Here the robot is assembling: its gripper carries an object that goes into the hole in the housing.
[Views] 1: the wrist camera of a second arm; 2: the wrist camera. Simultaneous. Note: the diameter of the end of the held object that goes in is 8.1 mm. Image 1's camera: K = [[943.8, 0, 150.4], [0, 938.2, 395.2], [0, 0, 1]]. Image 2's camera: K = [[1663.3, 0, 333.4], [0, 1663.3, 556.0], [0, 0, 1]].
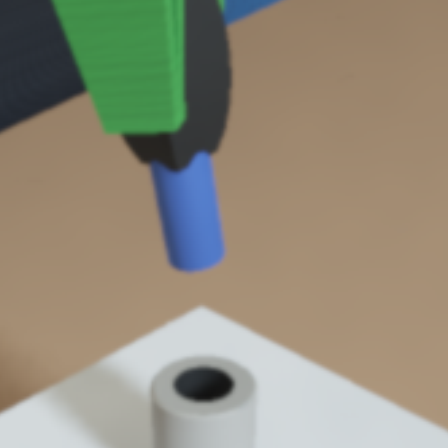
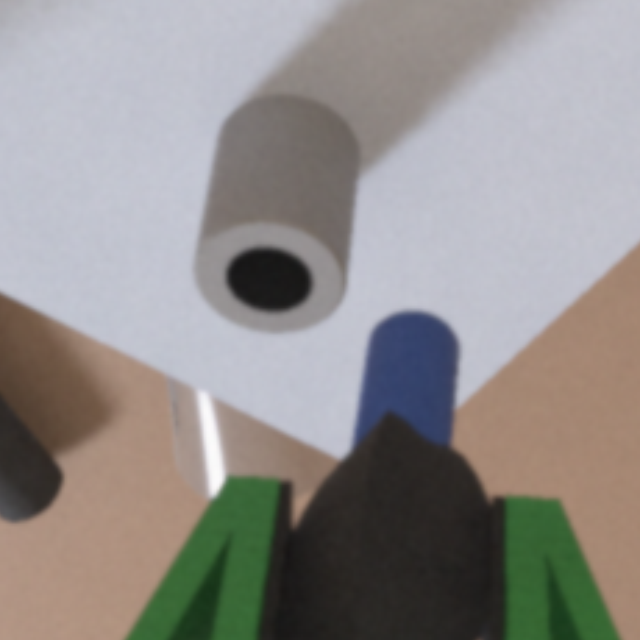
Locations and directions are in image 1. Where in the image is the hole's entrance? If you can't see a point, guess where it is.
x=203, y=384

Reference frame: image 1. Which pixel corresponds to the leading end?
x=196, y=257

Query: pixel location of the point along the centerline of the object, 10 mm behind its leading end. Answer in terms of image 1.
x=185, y=192

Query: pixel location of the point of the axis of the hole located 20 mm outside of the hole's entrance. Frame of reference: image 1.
x=203, y=253

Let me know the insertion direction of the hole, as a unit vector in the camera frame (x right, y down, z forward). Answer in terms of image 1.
[0.03, 0.80, 0.60]

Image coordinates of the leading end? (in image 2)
x=414, y=346

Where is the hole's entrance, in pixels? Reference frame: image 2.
x=269, y=280

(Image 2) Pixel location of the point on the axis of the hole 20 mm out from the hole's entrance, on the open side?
x=245, y=439

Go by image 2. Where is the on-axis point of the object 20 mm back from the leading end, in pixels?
x=395, y=499

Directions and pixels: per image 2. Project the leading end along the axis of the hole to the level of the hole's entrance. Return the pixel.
x=420, y=257

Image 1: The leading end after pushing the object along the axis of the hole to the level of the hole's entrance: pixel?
x=197, y=326

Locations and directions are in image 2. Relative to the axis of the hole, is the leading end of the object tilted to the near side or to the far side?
far side

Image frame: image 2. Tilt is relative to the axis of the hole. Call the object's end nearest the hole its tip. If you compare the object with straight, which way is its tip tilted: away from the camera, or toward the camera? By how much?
Away from the camera, 8 degrees

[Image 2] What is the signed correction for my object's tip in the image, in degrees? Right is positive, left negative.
-2°

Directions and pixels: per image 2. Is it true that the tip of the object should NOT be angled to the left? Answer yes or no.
no

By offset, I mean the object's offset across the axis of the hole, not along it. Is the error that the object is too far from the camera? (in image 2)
No

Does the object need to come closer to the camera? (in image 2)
No.

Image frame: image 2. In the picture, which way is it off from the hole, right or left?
right
